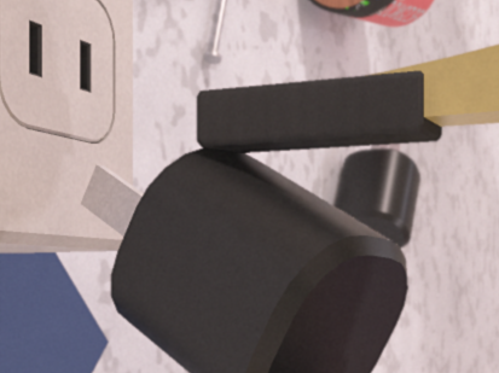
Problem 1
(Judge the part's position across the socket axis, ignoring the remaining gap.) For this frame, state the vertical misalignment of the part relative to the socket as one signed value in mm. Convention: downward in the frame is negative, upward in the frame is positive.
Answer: -20.3 mm

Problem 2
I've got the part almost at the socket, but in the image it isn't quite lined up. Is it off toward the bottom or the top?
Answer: bottom

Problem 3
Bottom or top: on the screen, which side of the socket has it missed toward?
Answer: bottom

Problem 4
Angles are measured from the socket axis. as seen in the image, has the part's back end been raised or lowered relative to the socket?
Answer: it's been lowered.

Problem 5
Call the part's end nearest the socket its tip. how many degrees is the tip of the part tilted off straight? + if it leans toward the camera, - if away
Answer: -21°

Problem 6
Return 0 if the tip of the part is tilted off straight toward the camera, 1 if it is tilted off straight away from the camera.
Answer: 1
